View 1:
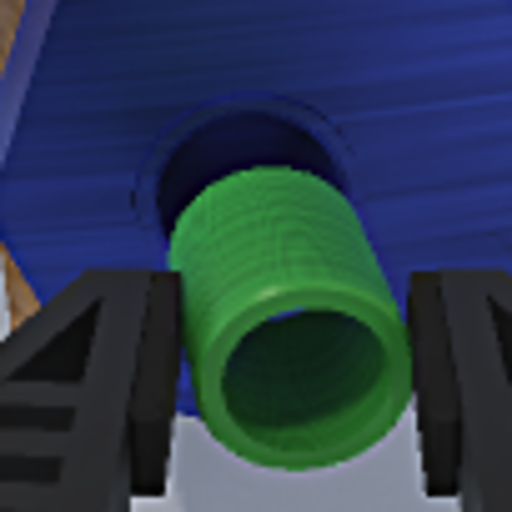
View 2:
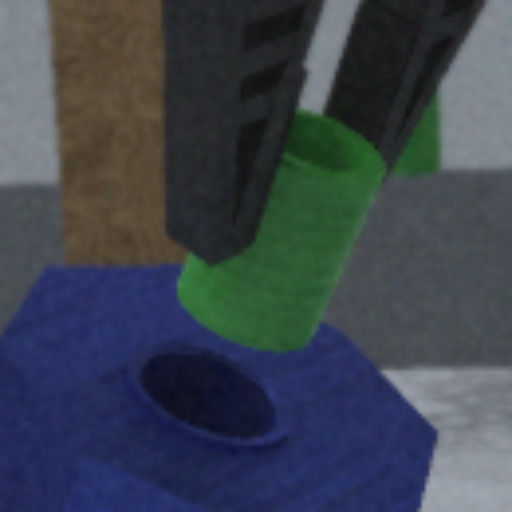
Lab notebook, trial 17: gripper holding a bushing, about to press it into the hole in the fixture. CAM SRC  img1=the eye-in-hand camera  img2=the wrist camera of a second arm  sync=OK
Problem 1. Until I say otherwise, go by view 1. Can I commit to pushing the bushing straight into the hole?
Yes. It's lined up and straight, so slide it straight in.
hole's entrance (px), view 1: (250, 202)
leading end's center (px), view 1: (267, 256)
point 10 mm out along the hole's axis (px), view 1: (265, 249)
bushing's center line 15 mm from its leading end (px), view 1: (293, 338)
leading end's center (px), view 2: (245, 309)
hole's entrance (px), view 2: (210, 390)
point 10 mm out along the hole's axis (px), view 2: (240, 318)
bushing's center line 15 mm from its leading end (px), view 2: (292, 195)
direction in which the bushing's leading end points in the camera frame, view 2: [-0.28, 0.83, 0.48]
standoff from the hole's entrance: 11.3 mm
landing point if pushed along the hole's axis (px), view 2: (211, 390)
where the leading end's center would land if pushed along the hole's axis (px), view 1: (250, 203)
